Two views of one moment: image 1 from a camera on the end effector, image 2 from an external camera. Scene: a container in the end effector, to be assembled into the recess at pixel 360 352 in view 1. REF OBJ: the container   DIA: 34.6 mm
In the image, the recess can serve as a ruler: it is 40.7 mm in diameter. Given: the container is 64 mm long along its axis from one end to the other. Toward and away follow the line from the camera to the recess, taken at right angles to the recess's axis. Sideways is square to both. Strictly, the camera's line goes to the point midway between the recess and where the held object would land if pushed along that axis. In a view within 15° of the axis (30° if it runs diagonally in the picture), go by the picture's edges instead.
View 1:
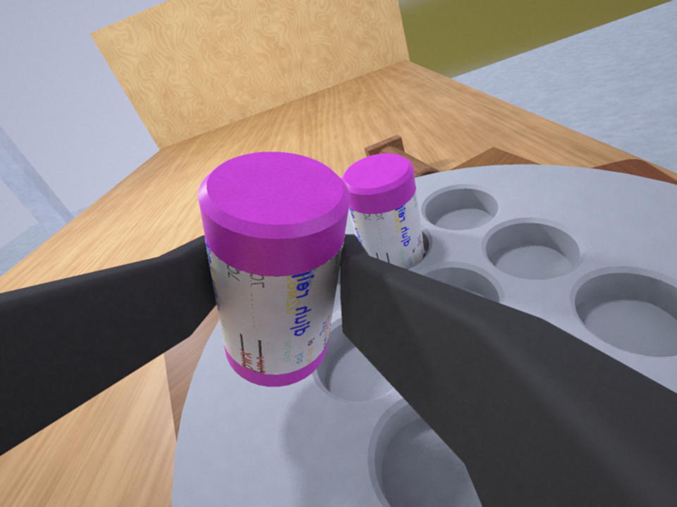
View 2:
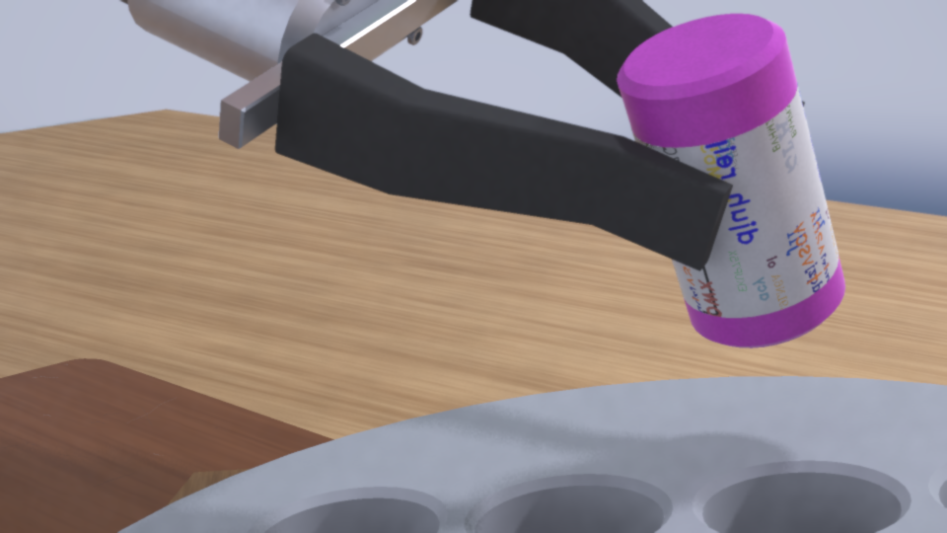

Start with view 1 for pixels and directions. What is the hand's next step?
Tilt the container's tail end 18° to the left and 9° away from the viewer, pivoting on its leading end. Move the container 26.6 mm to the right and 4.4 mm away from the viewer. Then slide it straight in.
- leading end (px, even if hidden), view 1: [277, 342]
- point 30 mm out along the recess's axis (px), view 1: [344, 308]
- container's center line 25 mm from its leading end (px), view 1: [277, 294]
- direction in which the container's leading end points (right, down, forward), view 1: [-0.11, 0.74, 0.67]
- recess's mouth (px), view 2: [799, 499]
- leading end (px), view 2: [768, 306]
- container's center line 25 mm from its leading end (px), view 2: [742, 211]
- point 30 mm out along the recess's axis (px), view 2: [790, 362]
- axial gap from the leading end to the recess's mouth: 34.9 mm
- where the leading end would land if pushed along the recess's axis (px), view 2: [778, 454]
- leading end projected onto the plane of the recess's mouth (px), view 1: [307, 391]
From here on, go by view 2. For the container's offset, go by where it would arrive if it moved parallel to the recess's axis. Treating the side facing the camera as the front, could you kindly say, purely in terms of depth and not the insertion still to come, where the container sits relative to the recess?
Behind it
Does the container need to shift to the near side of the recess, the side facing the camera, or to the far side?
near
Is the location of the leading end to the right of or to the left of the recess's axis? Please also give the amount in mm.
left, 3.8 mm
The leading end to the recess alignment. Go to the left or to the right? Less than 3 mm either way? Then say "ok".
right
